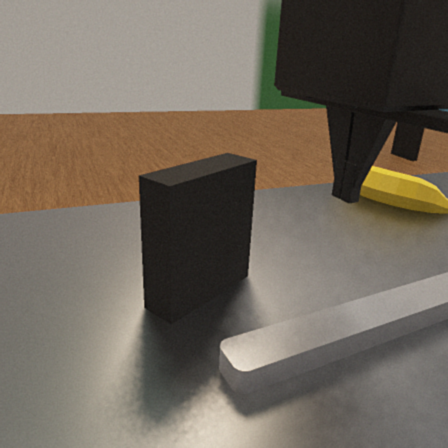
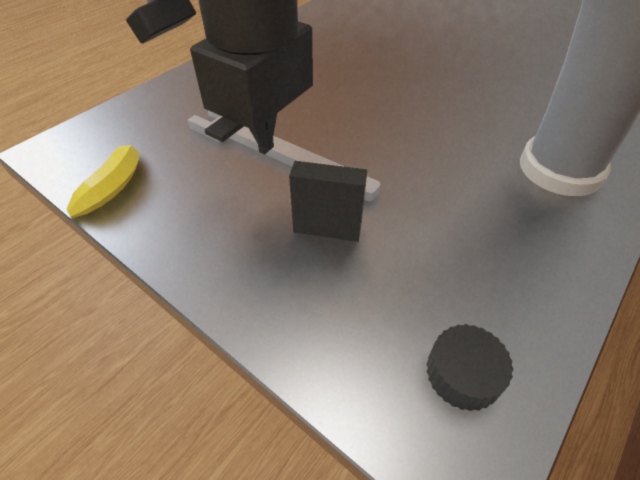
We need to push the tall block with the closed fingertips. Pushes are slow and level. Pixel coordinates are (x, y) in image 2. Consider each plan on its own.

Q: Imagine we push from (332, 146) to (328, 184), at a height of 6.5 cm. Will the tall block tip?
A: Yes

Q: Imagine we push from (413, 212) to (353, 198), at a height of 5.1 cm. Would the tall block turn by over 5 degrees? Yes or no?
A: No
